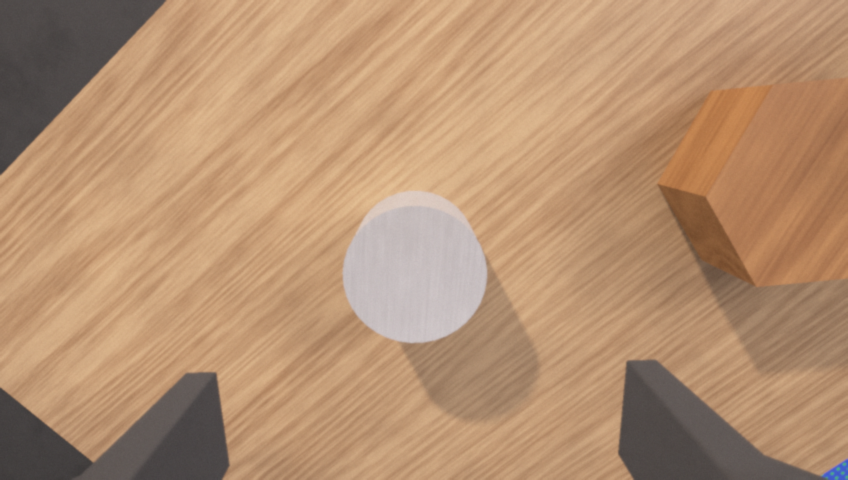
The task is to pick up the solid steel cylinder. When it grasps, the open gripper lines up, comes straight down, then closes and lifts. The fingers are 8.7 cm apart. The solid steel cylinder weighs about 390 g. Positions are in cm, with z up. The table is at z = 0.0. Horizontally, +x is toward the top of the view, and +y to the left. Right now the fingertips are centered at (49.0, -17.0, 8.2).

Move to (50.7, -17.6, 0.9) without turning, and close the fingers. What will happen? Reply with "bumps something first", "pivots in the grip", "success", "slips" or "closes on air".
success

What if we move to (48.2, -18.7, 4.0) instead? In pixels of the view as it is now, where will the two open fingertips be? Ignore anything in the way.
(334, 358) and (615, 350)

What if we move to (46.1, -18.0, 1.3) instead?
(330, 375) and (562, 368)

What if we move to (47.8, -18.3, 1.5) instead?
(335, 336) and (575, 330)

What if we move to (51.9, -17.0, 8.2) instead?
(208, 296) and (636, 284)

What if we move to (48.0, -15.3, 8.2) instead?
(150, 460) and (541, 449)

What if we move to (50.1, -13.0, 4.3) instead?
(134, 306) and (433, 298)

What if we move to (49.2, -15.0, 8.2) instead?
(129, 414) and (531, 403)
